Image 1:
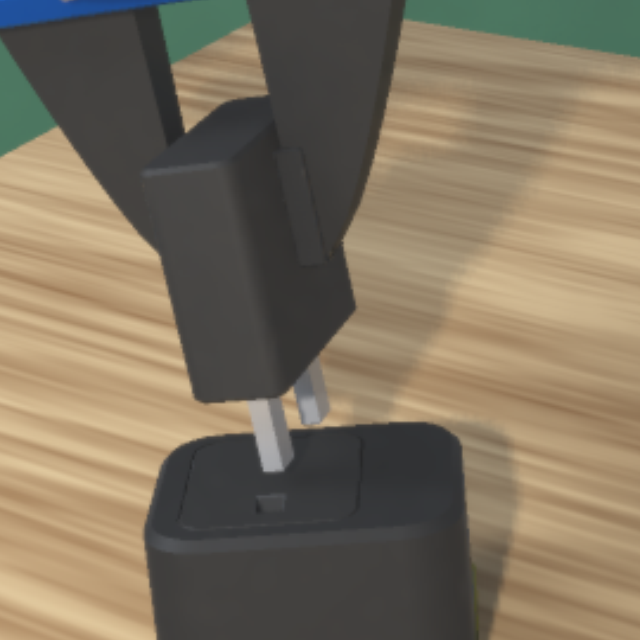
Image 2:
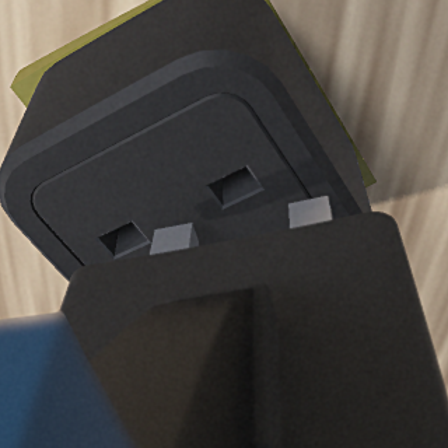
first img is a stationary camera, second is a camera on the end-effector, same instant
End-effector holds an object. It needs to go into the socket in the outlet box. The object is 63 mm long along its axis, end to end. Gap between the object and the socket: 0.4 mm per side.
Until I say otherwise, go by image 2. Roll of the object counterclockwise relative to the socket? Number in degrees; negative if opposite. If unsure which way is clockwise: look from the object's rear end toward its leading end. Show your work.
Across its leading end, its midline runs from (159,237) to (329,204)
Matched to the socket, that would run from (169,256) to (321,184)
So it's rolled about 16° clockwise
=> -16

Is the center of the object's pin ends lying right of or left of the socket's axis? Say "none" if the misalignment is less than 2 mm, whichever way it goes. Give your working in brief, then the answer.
Leading end at (243,222), socket at (176,215)
Gap along the axis ≈ 3.1 mm
Pushed straight in, it lands at (242,210)
Its miss has a component of 65.7 px right
Scale that way ≈ 6.1 px/mm
Offset = 65.7 / 6.1 = 10.8 mm
=> right

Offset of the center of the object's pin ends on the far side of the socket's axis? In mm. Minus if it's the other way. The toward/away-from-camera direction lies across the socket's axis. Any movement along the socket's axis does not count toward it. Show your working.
Image 2: leading end at (243,222), socket at (176,215)
Image 1: leading end at (298,442), socket at (273,479)
Let g be the gap along the axis, d the offset away from image 2's camera, and s the offset to the right in image 2
s ≈ 10.8 mm
In image 2 it looks 0.3 mm out along the axis: 0.62 g + 0.78 d - 0.06 s = 0.3
In image 1 it looks 6.5 mm out along the axis: 0.92 g - 0.24 d + 0.31 s = 6.5
Solving: g = 3.1 mm, d = -1.2 mm
=> -1.2

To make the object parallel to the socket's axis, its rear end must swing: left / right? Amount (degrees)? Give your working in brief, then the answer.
Leading end at (243,222)
10 mm back along its center line: (241,258)
If it were straight, that would be at (245,263)
The difference has a component of 3.5 px left
At about 6.73 px/mm, that's 3.5 / 6.73 = 0.5 mm
Its rear end leans asin(0.5 / 10) = 3° that way, so its leading end points right
=> right, 3°

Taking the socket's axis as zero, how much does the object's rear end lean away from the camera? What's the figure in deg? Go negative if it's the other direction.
-6

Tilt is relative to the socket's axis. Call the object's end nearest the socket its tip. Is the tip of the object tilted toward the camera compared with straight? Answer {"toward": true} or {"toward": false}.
{"toward": false}
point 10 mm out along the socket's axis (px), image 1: (267,430)
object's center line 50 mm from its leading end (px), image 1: (242,195)
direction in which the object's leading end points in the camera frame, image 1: [0.21, 0.93, 0.29]
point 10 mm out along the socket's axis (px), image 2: (173,255)
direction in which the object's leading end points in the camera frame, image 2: [-0.01, -0.38, 0.92]
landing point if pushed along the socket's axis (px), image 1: (300,457)
